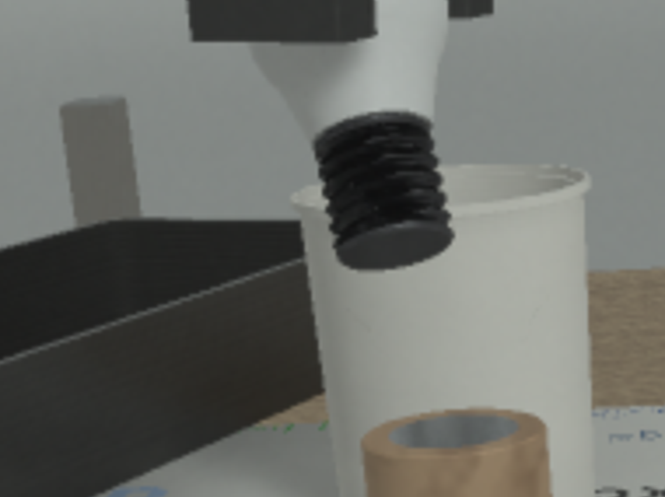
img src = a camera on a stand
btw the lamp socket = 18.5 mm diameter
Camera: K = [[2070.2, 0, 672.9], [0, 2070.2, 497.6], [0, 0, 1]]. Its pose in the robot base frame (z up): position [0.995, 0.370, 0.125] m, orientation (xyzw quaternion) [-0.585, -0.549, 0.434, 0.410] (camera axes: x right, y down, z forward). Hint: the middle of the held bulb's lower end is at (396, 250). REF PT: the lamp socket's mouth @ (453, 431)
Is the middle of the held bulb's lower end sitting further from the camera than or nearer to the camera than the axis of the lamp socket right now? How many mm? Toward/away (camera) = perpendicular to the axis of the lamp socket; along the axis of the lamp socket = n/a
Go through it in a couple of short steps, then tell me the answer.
Leading end at (396, 250), lamp socket at (453, 431)
Gap along the axis ≈ 25.9 mm
Pushed straight in, it lands at (414, 433)
Its miss has a component of 1.5 px further from the camera
Scale that way ≈ 1.76 px/mm
Offset = 1.5 / 1.76 = 0.9 mm
Final answer: Further, 0.9 mm
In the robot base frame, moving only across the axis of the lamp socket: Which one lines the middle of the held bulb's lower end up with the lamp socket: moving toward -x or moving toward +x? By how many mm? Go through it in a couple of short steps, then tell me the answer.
Move to the right ≈ 5.5 mm, along [-0.11, 0.99, 0.00]
Move further from the camera ≈ -0.9 mm, along [-0.99, -0.11, 0.00]
x: 5.5 × -0.11 + -0.9 × -0.99 = 0.3 mm
Final answer: +x, 0.3 mm
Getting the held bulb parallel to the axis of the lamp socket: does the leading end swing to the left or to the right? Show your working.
Leading end at (396, 250)
30 mm back along its center line: (353, 50)
If it were straight, that would be at (375, 27)
The difference has a component of 25.4 px to the left
At about 7.38 px/mm, that's 25.4 / 7.38 = 3.4 mm
Its rear end leans asin(3.4 / 30) = 7° that way, so its leading end points to the right
Final answer: Left
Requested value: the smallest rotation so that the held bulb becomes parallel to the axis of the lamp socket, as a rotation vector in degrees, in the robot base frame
[-10, 27, 0]
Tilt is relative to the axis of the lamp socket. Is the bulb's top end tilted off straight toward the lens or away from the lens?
Away from the lens, 28 degrees.
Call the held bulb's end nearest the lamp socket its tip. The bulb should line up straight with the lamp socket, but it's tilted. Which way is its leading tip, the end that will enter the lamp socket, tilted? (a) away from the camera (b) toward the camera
b
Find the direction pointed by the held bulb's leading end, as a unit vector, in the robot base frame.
[0.45, 0.17, -0.88]
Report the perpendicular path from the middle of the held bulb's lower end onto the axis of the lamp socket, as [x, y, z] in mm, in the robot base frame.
[0.2, 5.6, 0.0]
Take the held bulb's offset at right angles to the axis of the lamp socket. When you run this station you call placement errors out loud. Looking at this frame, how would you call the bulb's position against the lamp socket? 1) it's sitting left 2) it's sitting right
1
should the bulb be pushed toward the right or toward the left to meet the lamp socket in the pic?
toward the right
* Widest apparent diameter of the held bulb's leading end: 112 px
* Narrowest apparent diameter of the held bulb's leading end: 36 px
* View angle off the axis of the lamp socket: 76°
